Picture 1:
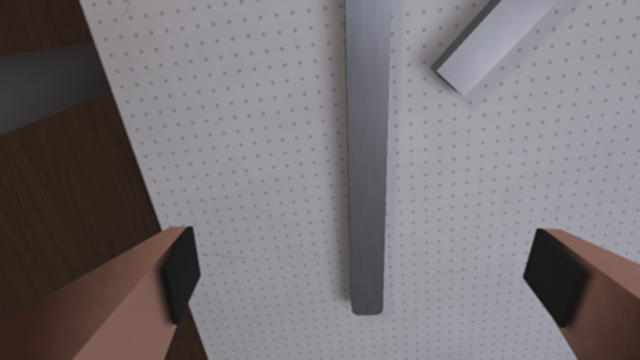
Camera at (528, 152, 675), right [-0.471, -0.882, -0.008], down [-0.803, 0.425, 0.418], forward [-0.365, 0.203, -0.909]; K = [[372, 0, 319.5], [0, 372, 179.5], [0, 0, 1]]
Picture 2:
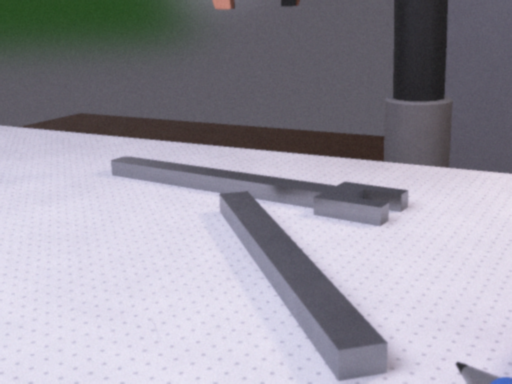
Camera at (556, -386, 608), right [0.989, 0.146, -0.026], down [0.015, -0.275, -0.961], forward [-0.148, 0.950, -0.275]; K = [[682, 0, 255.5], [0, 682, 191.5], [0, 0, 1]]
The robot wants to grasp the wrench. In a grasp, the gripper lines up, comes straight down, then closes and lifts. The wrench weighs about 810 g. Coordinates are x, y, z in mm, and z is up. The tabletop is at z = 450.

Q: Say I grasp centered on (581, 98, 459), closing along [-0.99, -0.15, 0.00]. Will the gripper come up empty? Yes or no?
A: Yes
